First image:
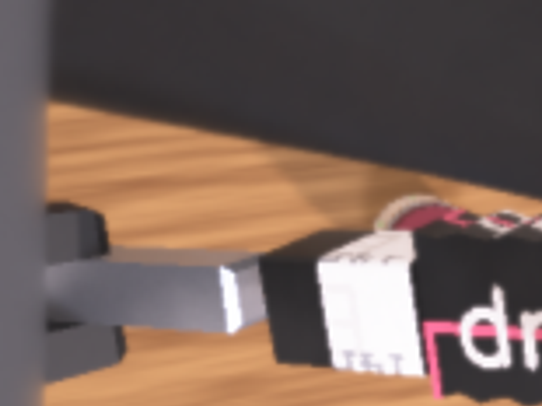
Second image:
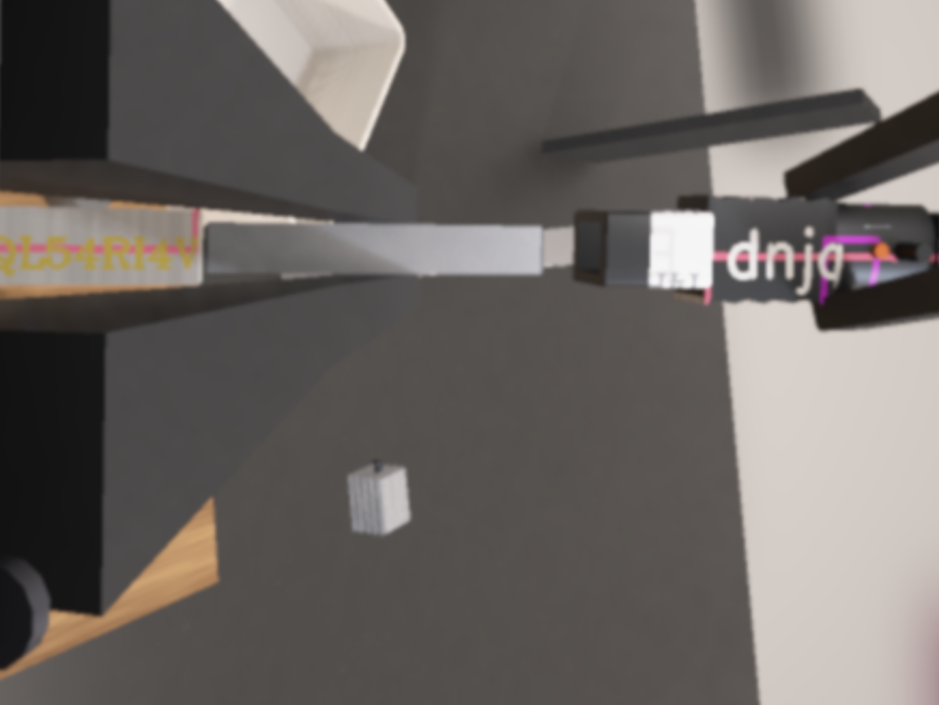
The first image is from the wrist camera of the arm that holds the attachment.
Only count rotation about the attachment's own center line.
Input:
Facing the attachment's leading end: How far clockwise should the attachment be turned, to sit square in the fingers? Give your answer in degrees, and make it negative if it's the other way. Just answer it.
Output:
-18
